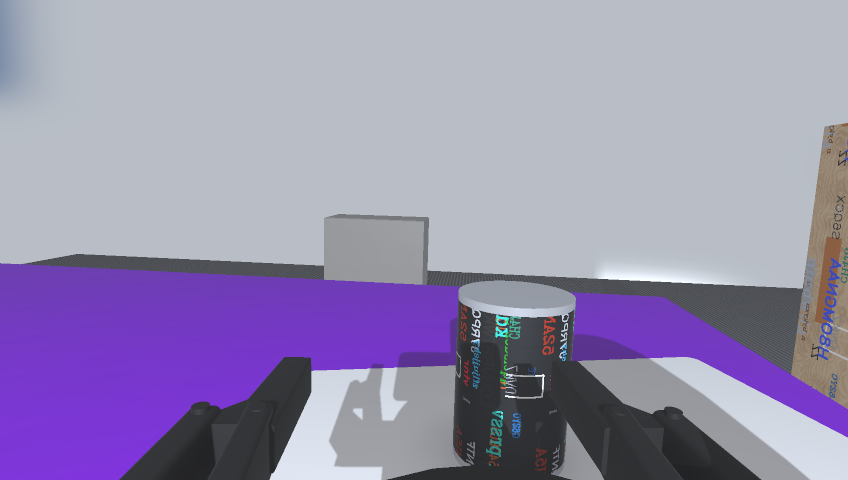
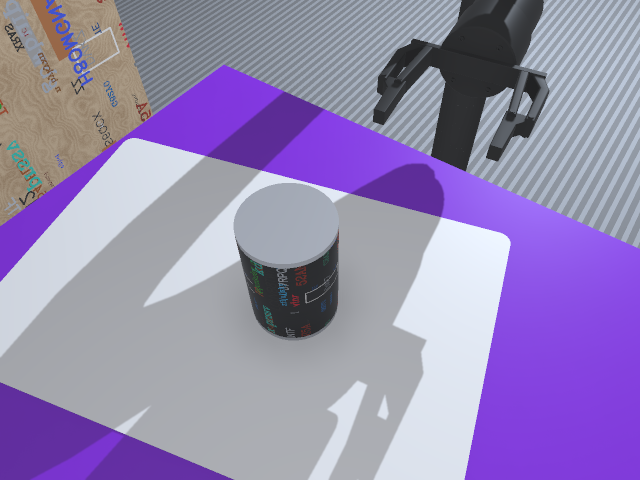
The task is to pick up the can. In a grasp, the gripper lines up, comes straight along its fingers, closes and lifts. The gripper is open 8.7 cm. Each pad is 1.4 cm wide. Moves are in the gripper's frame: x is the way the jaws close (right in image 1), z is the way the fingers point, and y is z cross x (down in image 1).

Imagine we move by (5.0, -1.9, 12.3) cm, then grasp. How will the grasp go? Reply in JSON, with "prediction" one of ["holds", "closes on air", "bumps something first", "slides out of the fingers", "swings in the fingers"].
{"prediction": "closes on air"}

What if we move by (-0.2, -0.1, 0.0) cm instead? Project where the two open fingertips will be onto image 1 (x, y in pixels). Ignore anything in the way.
(305, 372) and (545, 375)

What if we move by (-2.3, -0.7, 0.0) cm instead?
(244, 355) and (488, 358)

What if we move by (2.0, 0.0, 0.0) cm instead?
(367, 376) and (605, 379)

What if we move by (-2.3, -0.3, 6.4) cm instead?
(290, 315) and (466, 318)
